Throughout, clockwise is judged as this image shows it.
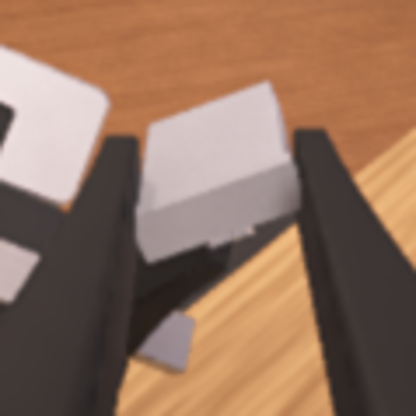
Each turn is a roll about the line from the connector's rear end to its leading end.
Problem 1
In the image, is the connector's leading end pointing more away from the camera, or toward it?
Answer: away
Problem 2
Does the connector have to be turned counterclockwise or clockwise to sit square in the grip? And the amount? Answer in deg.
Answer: clockwise, 19.8 degrees
